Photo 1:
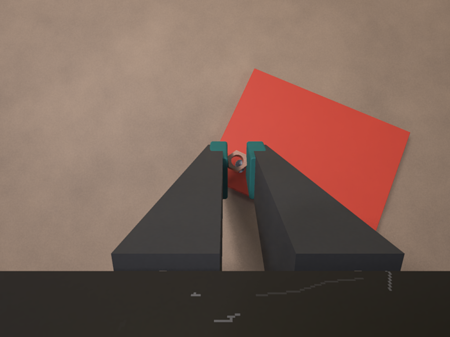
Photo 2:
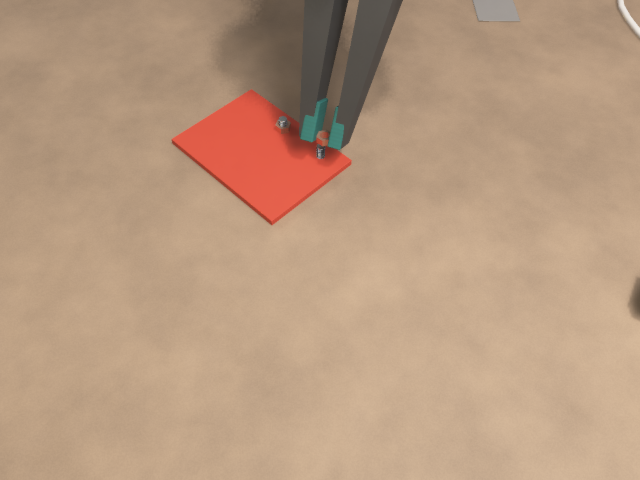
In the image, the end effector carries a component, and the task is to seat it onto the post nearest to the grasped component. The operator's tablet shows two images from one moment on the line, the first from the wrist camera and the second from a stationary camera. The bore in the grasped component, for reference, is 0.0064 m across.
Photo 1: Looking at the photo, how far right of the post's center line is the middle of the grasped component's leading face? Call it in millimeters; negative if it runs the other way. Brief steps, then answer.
Bottom at (236, 162), post at (240, 164)
Gap along the axis ≈ 5.6 mm
Pushed straight on, it lands at (236, 164)
Its miss has a component of 4.5 px left
Scale that way ≈ 1.82 px/mm
Offset = 4.5 / 1.82 = 2.5 mm
So: -2.5

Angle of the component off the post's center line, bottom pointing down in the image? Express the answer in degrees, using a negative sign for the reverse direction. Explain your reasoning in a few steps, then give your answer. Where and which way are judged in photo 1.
Bottom at (236, 162)
10 mm back along its center line: (238, 158)
If it were straight, that would be at (237, 158)
The difference has a component of 0.5 px down in the image
At about 1.95 px/mm, that's 0.5 / 1.95 = 0.3 mm
Its upper end leans asin(0.3 / 10) = 2° that way, so its bottom points up in the image
So: -2
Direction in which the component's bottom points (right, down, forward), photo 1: [-0.07, 0.17, 0.98]
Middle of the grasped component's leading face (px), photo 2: (324, 141)
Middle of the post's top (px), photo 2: (320, 146)
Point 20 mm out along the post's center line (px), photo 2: (321, 123)
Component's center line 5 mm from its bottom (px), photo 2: (324, 135)
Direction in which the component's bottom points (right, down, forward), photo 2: [0.03, 0.62, 0.78]
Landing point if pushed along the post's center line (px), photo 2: (324, 147)
